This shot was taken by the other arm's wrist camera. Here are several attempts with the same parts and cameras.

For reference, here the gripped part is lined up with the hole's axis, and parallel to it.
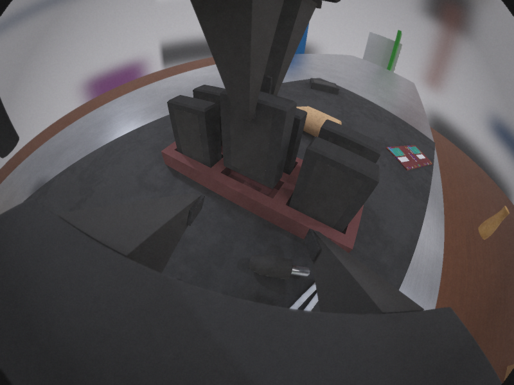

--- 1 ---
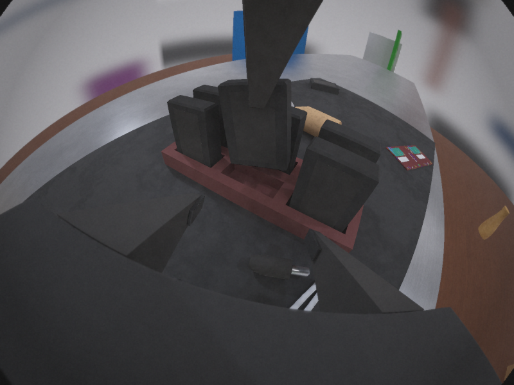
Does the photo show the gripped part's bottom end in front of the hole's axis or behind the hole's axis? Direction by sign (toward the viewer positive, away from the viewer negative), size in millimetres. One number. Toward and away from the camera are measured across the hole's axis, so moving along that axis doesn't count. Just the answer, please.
-4.4
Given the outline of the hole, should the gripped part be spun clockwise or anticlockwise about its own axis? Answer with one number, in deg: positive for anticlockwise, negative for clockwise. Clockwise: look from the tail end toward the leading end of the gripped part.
-13
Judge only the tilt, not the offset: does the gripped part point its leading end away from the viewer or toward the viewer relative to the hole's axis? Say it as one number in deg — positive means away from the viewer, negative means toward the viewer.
-7
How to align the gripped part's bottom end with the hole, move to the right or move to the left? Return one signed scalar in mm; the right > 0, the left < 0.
-5.0
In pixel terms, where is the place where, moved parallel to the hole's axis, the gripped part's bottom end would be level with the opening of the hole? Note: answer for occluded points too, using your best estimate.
(259, 173)
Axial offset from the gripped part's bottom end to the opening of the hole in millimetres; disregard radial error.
10.0 mm

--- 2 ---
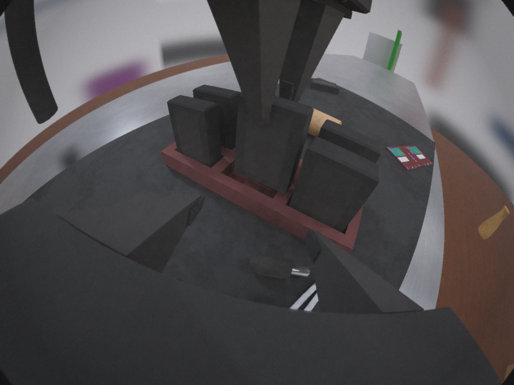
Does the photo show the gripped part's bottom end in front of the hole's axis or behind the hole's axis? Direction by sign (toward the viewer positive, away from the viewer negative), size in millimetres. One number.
2.5
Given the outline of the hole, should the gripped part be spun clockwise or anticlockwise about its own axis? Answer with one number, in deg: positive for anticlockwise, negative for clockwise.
-2
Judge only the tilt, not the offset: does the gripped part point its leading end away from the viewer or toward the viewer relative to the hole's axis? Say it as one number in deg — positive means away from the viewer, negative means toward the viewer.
-5
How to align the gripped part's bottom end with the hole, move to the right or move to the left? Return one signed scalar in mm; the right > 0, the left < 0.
-7.5
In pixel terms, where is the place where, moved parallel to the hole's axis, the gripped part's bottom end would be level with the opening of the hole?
(262, 181)
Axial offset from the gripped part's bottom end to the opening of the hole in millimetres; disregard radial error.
2.5 mm

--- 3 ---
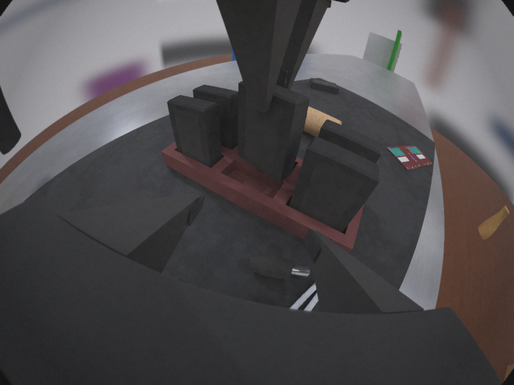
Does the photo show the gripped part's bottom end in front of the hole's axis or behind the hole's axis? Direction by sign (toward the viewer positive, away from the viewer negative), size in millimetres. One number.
-5.1
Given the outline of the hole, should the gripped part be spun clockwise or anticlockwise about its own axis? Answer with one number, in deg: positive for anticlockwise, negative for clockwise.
13
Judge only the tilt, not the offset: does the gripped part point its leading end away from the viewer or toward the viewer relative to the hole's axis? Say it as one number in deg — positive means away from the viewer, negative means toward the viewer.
0
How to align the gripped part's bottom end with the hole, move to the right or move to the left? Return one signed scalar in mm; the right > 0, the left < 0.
-7.2
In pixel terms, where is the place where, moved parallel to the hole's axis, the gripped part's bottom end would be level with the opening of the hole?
(262, 173)
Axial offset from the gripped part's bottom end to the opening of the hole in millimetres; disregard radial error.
7.6 mm

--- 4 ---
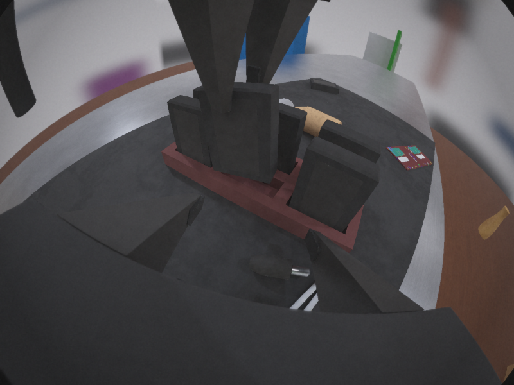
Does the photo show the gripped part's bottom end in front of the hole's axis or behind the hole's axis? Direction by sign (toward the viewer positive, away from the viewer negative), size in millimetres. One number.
5.7
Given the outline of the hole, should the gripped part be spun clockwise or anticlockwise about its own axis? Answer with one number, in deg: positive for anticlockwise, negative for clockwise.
-9
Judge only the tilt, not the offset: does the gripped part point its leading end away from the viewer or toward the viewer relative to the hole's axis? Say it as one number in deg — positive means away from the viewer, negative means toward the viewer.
-3
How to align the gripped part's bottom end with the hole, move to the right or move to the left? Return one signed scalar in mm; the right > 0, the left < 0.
4.8
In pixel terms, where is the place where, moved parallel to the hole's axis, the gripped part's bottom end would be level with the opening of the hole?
(244, 183)
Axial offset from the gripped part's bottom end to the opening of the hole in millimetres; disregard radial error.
10.6 mm

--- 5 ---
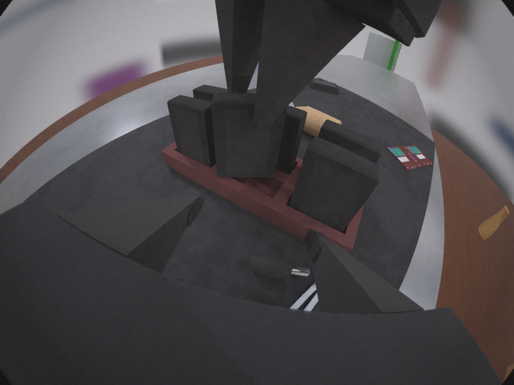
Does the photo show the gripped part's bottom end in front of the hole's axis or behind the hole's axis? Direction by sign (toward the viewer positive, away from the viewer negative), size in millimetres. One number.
-2.8
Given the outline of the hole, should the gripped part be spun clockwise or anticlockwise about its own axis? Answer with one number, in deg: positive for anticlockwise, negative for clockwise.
-34
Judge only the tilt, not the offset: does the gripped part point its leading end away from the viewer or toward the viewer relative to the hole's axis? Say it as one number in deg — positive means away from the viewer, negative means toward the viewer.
1
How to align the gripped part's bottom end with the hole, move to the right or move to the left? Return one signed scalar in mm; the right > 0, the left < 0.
4.3
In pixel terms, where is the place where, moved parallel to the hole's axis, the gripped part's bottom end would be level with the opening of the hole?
(245, 174)
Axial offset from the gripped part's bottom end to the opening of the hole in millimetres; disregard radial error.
2.5 mm

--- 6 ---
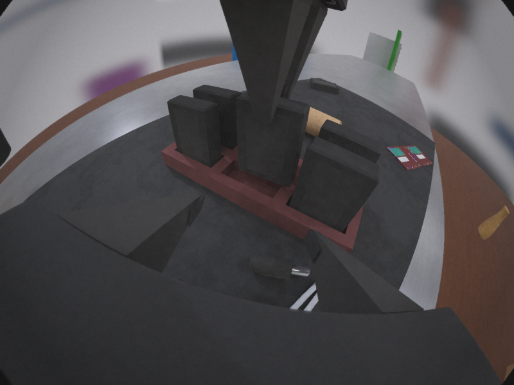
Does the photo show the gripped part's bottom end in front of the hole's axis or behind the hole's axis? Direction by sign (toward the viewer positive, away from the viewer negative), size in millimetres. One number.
-3.7
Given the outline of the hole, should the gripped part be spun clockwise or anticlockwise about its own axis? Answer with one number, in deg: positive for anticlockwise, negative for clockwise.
-4
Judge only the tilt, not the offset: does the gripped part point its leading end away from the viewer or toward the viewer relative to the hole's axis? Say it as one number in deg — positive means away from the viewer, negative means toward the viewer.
-1
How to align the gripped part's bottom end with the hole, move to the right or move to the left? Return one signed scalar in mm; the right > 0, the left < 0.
-9.8
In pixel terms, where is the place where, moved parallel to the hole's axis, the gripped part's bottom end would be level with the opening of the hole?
(266, 175)
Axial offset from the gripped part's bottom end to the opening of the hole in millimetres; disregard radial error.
1.3 mm

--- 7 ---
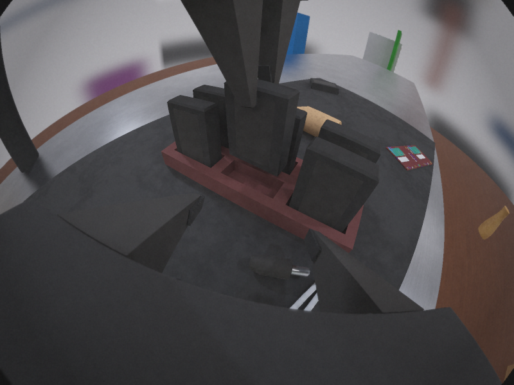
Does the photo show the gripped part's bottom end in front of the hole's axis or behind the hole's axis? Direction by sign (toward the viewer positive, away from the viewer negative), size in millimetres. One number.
-7.1
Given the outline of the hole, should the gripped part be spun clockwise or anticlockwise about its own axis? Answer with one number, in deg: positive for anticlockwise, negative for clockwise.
2
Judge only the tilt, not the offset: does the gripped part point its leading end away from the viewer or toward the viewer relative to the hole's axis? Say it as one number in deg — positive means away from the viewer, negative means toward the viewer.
3
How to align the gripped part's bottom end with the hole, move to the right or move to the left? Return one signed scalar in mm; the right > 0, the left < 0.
-2.8
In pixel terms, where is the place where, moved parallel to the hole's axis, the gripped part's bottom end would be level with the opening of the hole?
(256, 170)
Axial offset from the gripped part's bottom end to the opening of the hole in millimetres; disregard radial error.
9.3 mm
